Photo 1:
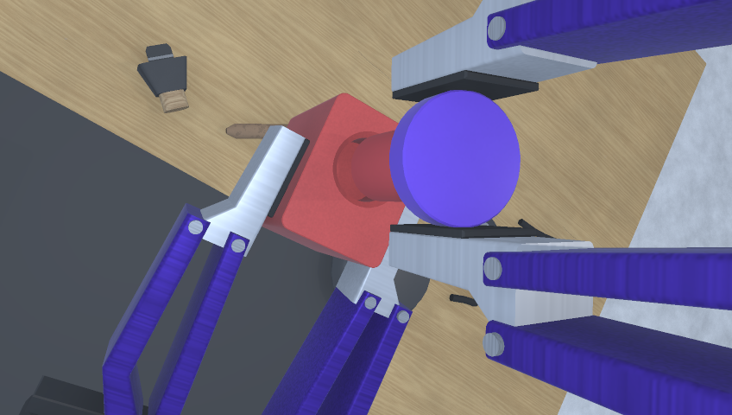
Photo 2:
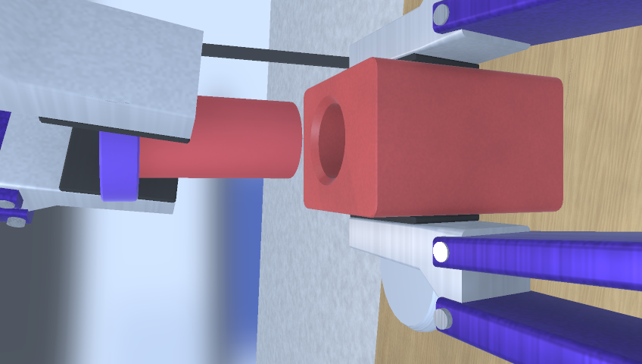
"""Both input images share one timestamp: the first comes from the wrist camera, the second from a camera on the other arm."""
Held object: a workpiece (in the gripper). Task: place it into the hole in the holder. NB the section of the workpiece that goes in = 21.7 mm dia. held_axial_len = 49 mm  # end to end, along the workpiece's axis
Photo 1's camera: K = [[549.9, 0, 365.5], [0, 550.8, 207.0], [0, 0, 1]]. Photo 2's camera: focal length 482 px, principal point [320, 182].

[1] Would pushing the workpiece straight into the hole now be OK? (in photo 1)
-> Yes. It's lined up and straight, so slide it straight in.
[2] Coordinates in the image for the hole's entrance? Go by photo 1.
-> [368, 169]
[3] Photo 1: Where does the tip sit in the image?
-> [382, 167]
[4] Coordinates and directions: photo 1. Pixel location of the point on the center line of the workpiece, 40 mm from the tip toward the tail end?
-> [446, 161]
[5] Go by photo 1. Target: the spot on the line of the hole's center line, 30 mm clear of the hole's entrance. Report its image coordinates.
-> [409, 165]
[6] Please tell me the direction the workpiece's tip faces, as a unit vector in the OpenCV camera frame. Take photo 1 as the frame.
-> [-0.39, -0.02, 0.92]
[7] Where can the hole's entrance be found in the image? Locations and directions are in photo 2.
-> [326, 140]
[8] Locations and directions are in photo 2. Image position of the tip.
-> [289, 140]
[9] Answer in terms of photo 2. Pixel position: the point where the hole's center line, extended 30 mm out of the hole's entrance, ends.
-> [224, 137]
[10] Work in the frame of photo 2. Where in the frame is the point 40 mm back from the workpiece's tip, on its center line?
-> [139, 134]
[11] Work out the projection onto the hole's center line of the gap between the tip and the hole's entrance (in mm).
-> 11.6 mm
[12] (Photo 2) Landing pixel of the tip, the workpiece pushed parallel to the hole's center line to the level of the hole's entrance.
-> [326, 141]
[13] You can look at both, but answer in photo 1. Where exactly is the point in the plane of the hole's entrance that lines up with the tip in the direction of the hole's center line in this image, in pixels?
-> [368, 169]
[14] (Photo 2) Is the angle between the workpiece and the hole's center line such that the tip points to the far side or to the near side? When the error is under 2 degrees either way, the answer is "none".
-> none
